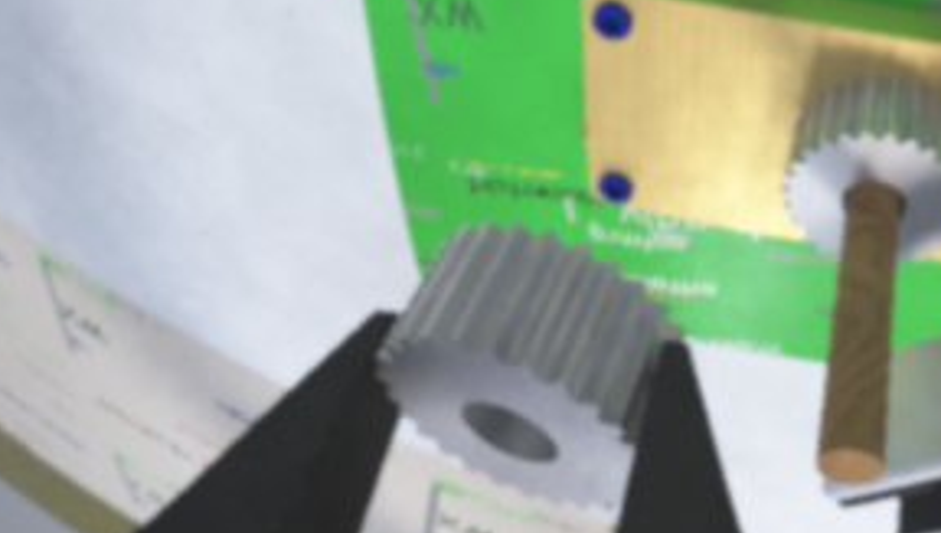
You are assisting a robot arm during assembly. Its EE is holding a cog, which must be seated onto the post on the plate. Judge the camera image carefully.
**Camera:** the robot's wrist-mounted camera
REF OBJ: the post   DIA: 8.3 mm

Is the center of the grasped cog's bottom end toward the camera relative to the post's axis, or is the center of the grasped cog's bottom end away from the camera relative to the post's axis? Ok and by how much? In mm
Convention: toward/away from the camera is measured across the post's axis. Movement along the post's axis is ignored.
Toward, 18 mm

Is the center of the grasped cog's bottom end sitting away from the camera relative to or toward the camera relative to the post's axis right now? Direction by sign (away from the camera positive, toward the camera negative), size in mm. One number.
-18
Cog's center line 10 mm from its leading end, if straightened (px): [532, 396]
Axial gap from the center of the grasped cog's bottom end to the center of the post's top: 1 mm
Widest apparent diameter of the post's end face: 70 px
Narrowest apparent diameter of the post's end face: 34 px
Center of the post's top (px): [849, 468]
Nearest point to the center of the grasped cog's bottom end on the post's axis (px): [848, 477]
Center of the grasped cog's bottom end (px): [560, 319]
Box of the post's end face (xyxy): [814, 450, 884, 484]

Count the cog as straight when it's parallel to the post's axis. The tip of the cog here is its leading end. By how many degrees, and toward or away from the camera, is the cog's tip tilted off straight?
3 degrees, toward the camera.

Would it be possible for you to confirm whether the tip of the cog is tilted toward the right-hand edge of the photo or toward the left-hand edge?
It is tilted toward the right-hand edge.

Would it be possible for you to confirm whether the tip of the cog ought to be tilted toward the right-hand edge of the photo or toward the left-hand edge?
It ought to be tilted toward the left-hand edge.
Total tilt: 5 degrees
